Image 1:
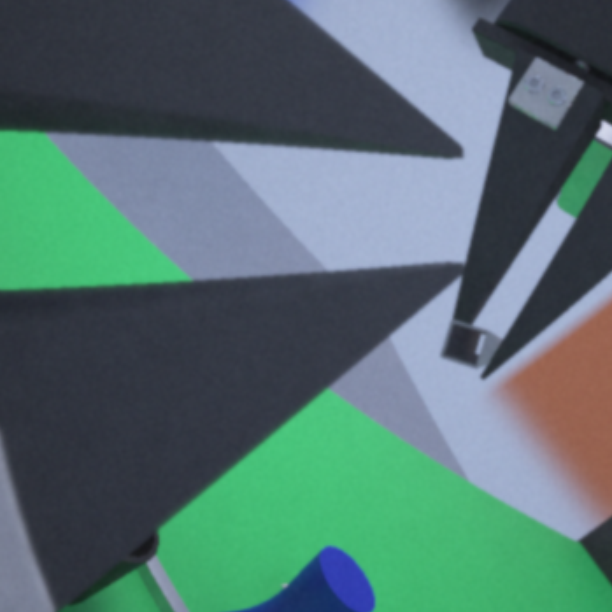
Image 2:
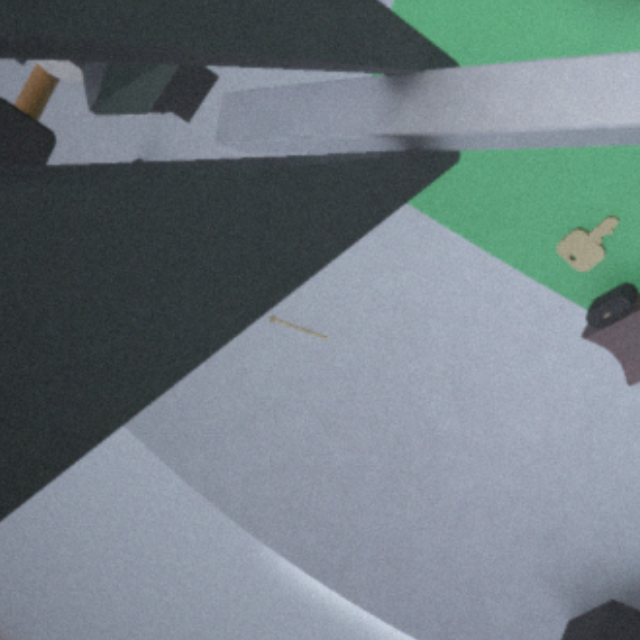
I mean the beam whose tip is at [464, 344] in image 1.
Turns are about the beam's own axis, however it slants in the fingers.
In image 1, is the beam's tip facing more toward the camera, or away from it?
toward
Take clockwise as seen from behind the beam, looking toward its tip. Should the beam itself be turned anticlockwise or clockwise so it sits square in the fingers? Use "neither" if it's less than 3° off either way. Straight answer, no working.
anticlockwise
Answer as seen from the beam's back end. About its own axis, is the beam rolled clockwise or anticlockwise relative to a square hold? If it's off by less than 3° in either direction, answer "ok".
clockwise
